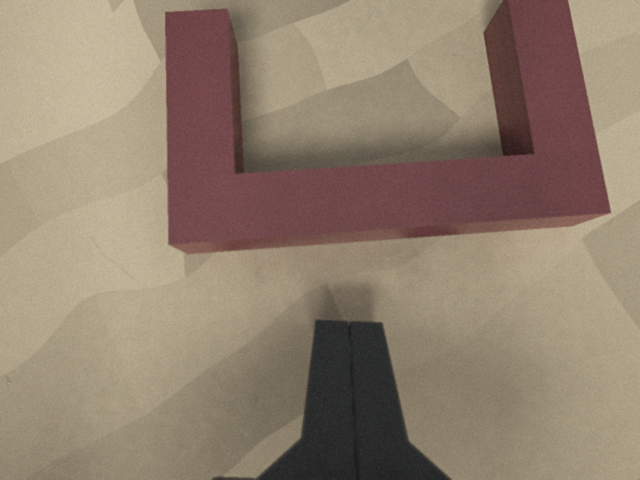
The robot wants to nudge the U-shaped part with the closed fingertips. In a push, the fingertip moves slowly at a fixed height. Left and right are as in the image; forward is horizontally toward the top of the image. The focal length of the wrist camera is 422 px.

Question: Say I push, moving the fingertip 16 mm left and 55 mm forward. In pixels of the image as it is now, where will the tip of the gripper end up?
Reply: [284, 123]

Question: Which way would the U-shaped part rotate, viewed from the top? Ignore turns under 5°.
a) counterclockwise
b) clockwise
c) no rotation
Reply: b
